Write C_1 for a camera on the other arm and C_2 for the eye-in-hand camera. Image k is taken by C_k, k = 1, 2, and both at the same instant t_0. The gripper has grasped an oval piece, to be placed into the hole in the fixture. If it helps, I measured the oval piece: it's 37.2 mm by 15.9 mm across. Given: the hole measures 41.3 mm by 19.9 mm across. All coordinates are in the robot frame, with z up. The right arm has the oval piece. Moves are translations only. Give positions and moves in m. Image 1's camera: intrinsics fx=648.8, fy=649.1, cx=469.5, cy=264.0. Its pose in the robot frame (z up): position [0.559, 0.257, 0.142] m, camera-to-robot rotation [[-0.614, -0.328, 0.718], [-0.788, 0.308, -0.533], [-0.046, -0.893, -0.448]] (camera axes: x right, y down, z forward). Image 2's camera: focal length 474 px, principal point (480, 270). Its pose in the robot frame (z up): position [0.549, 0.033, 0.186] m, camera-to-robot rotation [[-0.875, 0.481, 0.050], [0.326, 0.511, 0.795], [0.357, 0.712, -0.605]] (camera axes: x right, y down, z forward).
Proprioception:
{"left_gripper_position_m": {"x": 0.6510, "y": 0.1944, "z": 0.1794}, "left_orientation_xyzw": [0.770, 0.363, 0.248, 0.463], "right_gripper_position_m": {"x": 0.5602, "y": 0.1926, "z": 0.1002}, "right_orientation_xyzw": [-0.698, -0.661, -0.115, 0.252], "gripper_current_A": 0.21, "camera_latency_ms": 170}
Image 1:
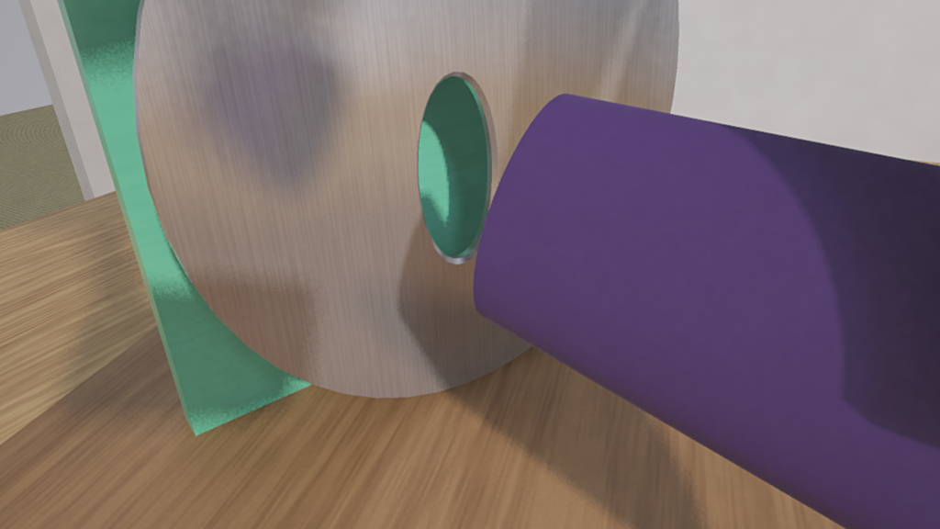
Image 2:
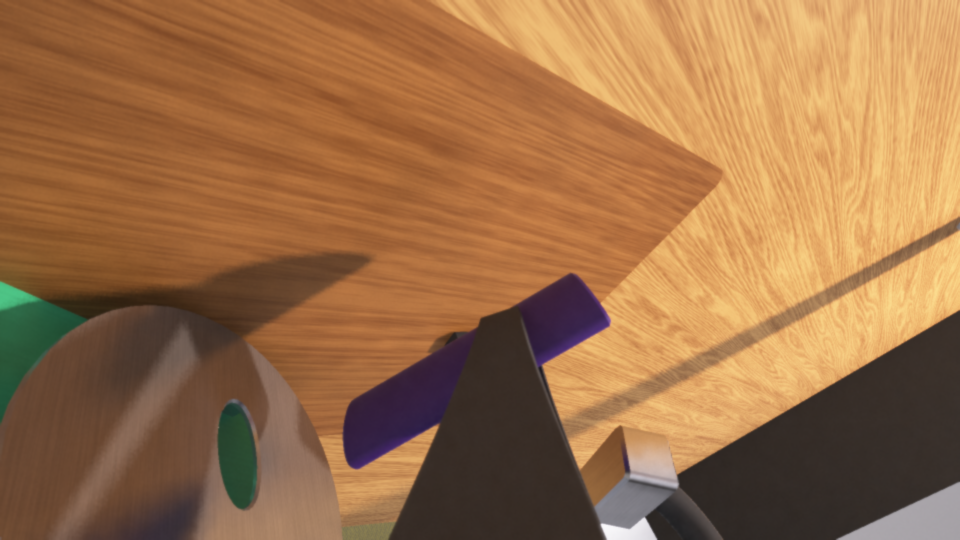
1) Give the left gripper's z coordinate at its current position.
0.1794
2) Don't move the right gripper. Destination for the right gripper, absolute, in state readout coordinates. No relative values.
{"x": 0.5602, "y": 0.1926, "z": 0.1002}
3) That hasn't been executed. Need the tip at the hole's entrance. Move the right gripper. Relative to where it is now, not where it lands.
{"x": 0.0376, "y": -0.0157, "z": -0.0074}
